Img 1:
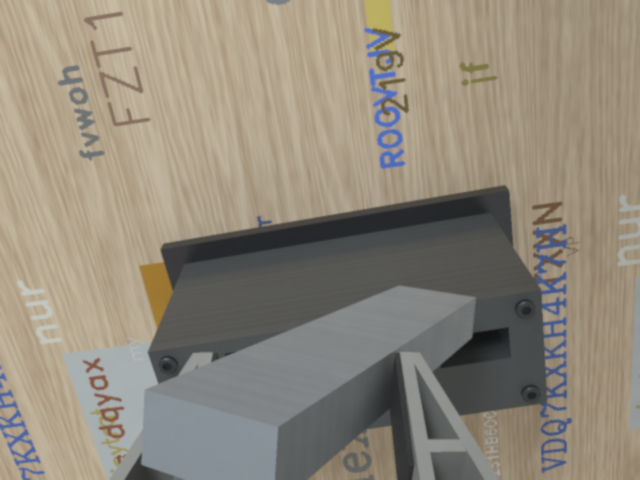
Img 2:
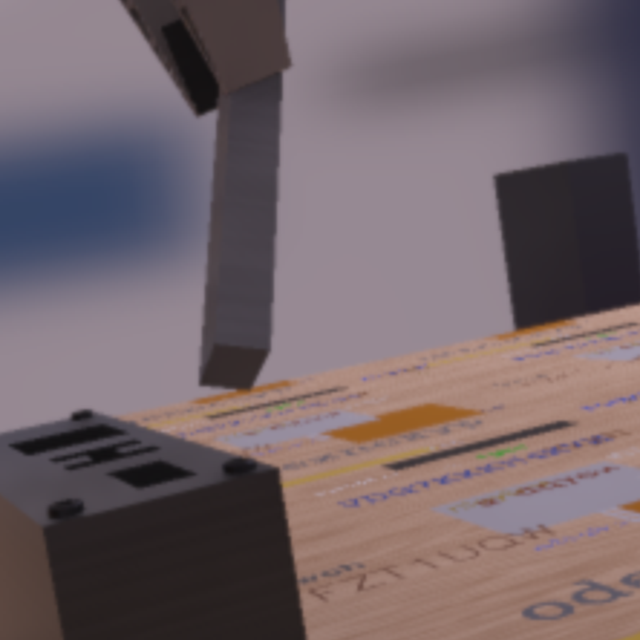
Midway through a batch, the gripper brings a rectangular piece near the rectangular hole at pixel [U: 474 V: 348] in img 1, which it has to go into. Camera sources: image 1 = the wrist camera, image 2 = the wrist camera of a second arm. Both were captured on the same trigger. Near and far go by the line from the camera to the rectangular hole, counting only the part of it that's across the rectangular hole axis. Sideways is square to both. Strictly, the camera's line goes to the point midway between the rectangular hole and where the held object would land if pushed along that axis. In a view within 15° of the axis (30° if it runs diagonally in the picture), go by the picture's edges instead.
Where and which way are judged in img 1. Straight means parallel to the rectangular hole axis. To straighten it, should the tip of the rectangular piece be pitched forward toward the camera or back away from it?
The tip should be pitched forward toward the camera.
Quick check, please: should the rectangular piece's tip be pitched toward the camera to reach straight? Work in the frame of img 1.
Yes
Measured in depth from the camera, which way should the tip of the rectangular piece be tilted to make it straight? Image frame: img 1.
Toward the camera
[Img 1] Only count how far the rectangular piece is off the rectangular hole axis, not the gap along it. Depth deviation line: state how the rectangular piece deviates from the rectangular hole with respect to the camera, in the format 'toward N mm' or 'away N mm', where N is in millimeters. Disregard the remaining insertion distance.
toward 27.1 mm
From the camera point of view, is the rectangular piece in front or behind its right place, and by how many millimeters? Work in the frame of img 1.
In front, 27.1 mm
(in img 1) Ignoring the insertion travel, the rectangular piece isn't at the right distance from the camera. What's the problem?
It's too close to the camera.
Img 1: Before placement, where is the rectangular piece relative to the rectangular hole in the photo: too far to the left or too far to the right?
It's too far to the left.
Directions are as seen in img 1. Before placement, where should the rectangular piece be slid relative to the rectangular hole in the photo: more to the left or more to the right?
It should be slid more to the right.
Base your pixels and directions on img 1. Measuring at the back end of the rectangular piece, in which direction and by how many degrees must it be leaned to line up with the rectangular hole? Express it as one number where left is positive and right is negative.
-18.2°
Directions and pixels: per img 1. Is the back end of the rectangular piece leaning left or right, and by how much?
Left, 18.2°
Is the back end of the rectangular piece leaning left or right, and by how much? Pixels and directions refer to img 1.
Left, 18.2°
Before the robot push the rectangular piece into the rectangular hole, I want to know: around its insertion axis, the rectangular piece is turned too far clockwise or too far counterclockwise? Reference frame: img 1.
Too far clockwise
